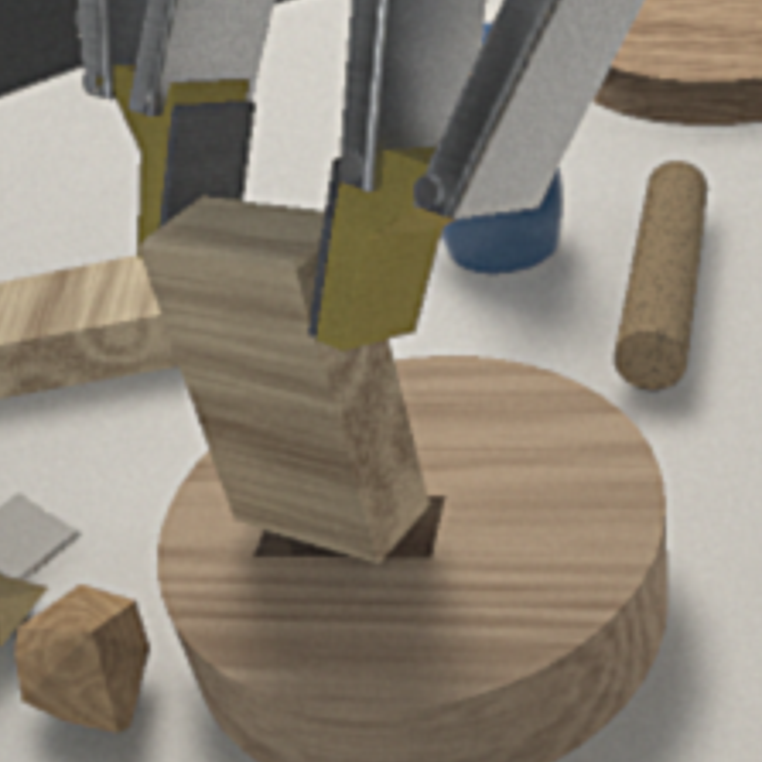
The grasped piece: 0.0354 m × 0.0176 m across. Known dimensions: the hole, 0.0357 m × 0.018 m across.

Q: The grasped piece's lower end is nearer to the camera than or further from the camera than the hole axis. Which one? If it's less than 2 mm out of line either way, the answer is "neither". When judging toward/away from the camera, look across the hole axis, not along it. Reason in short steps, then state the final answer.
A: Tip at [331, 516], hole at [350, 525]
Gap along the axis ≈ 4.1 mm
Pushed straight in, it lands at [335, 531]
Its miss has a component of 2.2 px nearer to the camera
Scale that way ≈ 3.38 px/mm
Offset = 2.2 / 3.38 = 0.7 mm
Answer: neither
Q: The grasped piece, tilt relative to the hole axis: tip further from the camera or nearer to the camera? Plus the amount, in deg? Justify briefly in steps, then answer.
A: Tip at [331, 516]
50 mm back along its center line: [264, 296]
If it were straight, that would be at [277, 301]
The difference has a component of 7.5 px further from the camera
At about 3.01 px/mm, that's 7.5 / 3.01 = 2.5 mm
Its upper end leans asin(2.5 / 50) = 3° that way, so its tip points nearer to the camera
Answer: nearer, 3 degrees
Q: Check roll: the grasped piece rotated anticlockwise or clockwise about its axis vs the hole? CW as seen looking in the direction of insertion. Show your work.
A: Across its tip, its midline runs from [308, 541] to [353, 491]
Matched to the hole, that would run from [322, 543] to [340, 490]
So it's rolled about 23° clockwise
Answer: clockwise
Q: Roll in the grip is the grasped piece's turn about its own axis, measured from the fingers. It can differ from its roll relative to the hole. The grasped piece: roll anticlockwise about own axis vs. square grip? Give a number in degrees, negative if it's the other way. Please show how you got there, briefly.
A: Across its tip, its midline runs from [308, 541] to [353, 491]
Square in the fingers, that would run from [303, 539] to [358, 493]
So it's rolled about 9° anticlockwise
Answer: 9
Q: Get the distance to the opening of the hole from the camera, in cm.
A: 25.9 cm
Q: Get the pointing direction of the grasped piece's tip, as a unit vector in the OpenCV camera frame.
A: [0.13, 0.73, 0.67]
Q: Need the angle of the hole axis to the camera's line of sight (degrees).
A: 49 degrees
